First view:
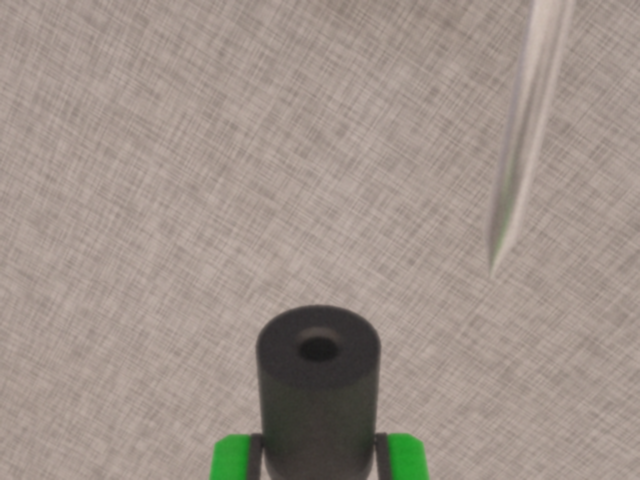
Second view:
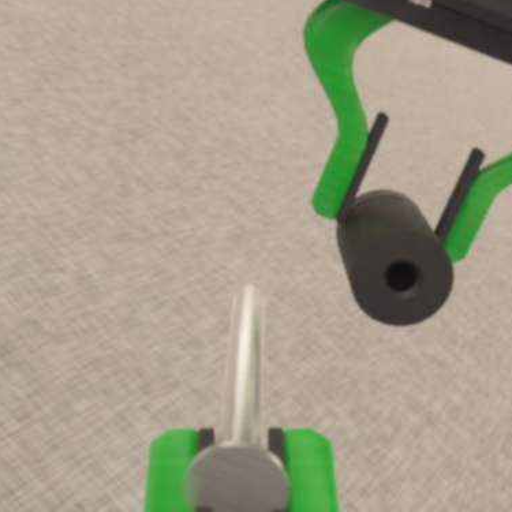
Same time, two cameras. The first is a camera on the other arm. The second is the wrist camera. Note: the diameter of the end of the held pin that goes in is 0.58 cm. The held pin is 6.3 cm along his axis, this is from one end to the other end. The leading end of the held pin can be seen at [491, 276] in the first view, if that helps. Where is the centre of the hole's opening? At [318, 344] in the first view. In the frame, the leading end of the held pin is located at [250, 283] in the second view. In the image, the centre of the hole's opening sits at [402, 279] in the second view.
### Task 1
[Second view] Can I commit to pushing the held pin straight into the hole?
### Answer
No. Swing the held pin's tail end 2.2° right, pivoting on its tip. Shift the held pin 28.7 mm right and 9.8 mm away from the camera. Then slide it straight in.
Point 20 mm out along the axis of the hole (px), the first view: [317, 241]
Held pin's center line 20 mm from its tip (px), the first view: [515, 169]
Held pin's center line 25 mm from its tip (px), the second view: [246, 345]
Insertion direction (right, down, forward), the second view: [0.00, -0.29, 0.96]
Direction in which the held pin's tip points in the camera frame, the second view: [0.04, -0.29, 0.96]
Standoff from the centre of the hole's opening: 7.2 mm
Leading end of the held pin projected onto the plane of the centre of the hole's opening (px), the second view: [249, 268]
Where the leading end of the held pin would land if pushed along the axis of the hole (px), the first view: [485, 310]
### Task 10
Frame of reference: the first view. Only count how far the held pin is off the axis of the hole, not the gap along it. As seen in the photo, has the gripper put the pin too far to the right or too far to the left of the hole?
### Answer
It has put it too far to the right.
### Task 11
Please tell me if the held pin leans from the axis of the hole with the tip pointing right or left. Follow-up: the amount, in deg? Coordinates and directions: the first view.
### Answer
2.0° left
